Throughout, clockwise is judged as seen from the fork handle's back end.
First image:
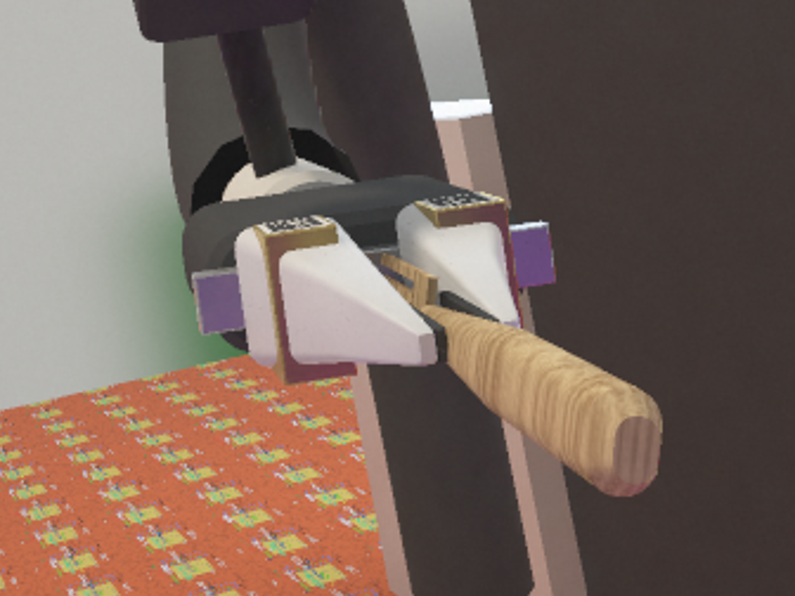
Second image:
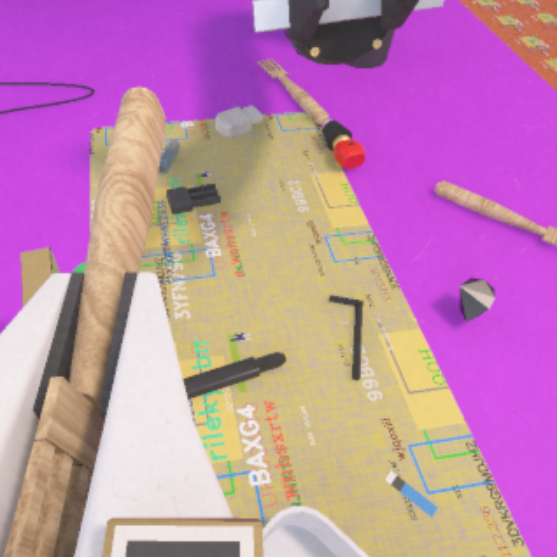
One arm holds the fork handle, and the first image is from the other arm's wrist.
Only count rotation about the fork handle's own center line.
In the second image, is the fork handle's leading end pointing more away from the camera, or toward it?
away

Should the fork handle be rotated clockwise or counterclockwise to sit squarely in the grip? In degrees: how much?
clockwise, 15°
